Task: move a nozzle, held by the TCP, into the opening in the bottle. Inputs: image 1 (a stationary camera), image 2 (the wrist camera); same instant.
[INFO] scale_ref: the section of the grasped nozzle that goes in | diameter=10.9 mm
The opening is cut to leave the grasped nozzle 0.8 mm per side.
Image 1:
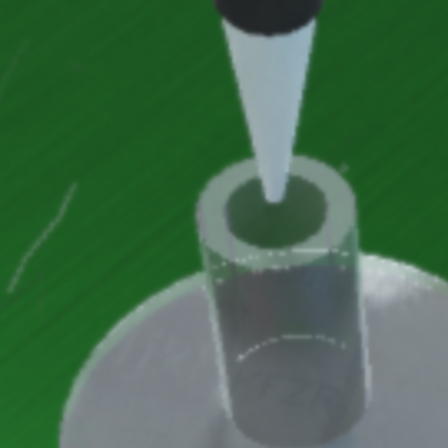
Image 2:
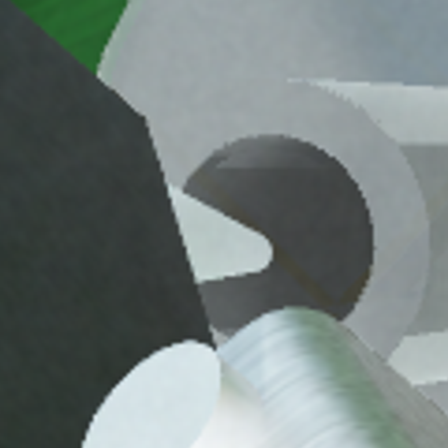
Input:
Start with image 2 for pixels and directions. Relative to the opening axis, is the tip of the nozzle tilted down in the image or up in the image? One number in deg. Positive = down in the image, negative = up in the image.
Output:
5
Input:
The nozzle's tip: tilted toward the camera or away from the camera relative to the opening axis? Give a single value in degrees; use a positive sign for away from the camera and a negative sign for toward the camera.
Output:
-1
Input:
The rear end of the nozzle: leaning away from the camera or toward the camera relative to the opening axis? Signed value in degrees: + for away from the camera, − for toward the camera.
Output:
1
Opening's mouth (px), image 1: (276, 210)
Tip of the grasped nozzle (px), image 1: (274, 195)
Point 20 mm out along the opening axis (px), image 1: (262, 91)
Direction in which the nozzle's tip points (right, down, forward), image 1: [-0.09, 0.60, 0.80]
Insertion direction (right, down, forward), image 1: [-0.03, 0.65, 0.76]
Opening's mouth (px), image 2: (270, 241)
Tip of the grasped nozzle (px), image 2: (254, 252)
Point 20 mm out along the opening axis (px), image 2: (131, 249)
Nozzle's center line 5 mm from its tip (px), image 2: (219, 247)
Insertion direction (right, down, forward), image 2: [0.53, 0.06, 0.85]
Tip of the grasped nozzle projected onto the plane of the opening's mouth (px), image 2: (267, 252)
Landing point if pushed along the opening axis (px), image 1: (275, 207)
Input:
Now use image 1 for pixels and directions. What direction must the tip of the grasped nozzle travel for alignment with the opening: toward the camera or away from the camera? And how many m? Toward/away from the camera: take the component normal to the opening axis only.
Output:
Toward, 0.0006 m
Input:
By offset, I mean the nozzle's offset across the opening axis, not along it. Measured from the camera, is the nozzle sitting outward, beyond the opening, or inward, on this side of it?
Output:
Outward
